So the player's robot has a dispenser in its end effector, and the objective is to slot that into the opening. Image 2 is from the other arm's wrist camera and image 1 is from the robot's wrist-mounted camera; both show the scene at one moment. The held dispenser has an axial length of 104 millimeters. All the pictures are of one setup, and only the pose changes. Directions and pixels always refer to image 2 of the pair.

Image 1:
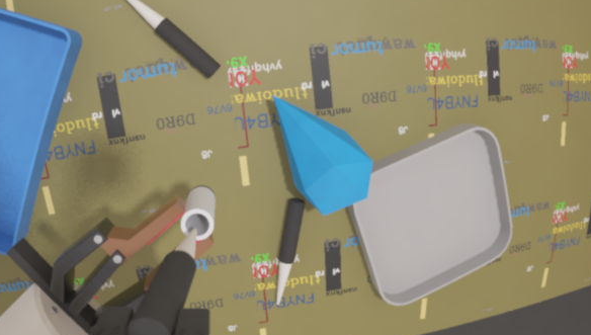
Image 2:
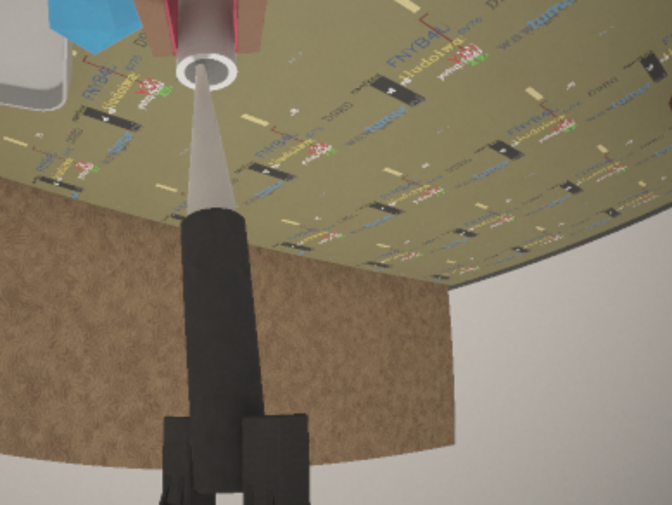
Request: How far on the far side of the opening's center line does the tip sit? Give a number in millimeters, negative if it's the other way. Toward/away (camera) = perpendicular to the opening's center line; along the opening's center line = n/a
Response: -3
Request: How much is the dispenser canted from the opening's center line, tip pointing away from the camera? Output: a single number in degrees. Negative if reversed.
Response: 3

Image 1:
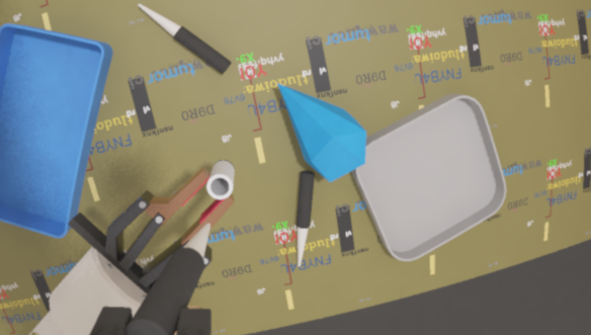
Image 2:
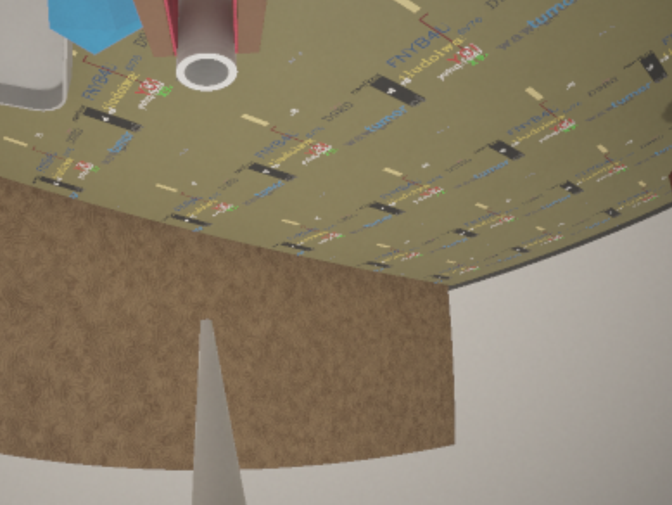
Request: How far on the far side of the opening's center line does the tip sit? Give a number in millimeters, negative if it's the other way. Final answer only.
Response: -4
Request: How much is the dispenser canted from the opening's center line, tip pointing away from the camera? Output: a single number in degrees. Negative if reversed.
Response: 5

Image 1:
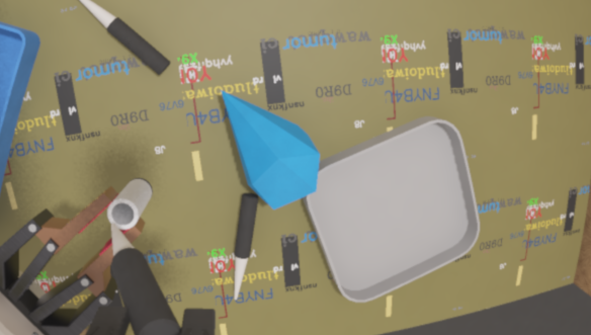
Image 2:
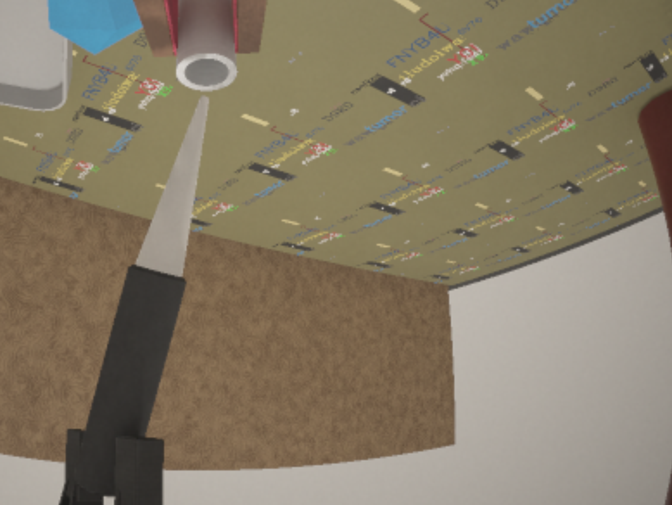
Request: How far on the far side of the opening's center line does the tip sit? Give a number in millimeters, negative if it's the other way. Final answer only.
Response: -4
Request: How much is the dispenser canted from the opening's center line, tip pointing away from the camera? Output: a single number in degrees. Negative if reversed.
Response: -16

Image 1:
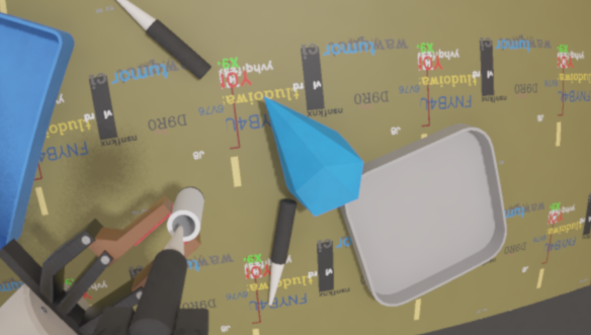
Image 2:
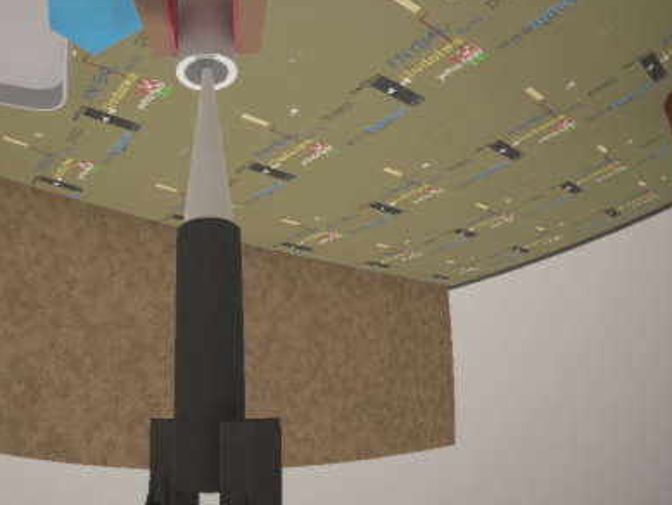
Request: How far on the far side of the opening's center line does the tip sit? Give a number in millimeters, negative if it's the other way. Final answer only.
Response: -2
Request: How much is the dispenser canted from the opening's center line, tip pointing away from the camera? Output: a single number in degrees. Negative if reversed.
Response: 0

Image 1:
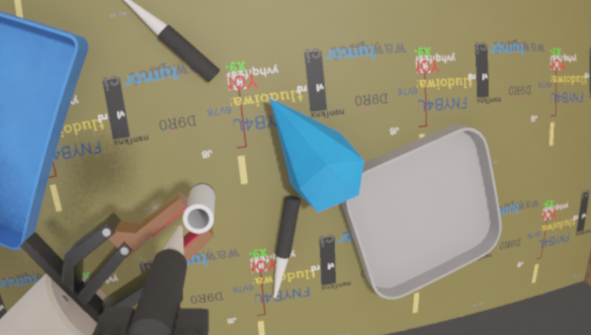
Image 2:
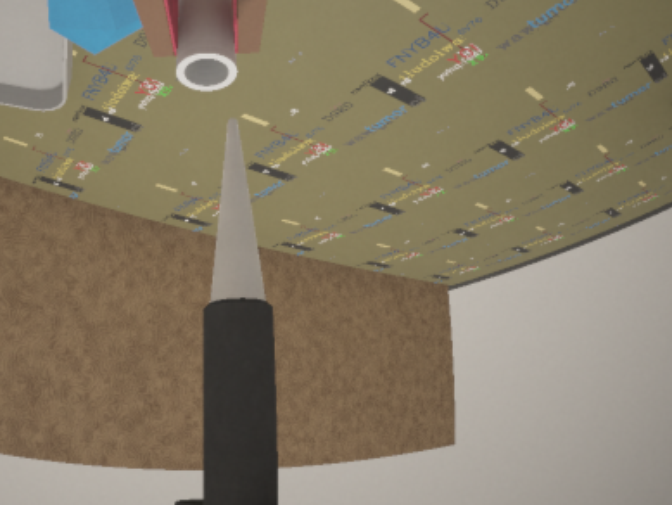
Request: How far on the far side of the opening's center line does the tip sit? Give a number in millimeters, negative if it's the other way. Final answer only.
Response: -5
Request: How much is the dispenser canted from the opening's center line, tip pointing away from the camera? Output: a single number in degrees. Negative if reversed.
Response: 0
